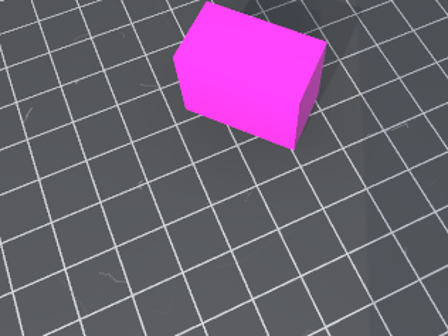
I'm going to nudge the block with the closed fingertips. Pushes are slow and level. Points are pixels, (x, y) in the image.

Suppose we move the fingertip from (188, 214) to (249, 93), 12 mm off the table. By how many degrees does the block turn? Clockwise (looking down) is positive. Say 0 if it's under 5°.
0
